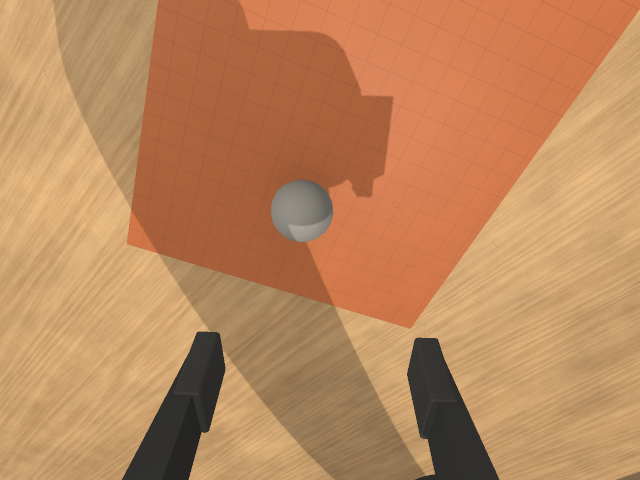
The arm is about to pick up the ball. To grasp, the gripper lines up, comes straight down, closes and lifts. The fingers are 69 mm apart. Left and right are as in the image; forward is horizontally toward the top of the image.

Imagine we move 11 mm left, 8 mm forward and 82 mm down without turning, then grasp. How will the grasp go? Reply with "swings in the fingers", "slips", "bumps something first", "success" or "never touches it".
slips

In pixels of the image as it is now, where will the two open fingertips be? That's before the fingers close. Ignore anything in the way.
[236, 221] and [364, 225]

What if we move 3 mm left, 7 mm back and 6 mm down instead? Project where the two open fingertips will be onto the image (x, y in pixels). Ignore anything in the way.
[220, 351] and [396, 356]

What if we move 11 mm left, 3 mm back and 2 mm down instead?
[195, 352] and [379, 357]

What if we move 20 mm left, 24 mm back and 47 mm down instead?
[212, 309] and [348, 313]

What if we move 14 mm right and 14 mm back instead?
[263, 377] and [440, 382]

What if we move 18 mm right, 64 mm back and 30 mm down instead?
[287, 390] and [418, 394]

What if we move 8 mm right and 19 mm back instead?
[250, 384] and [424, 389]
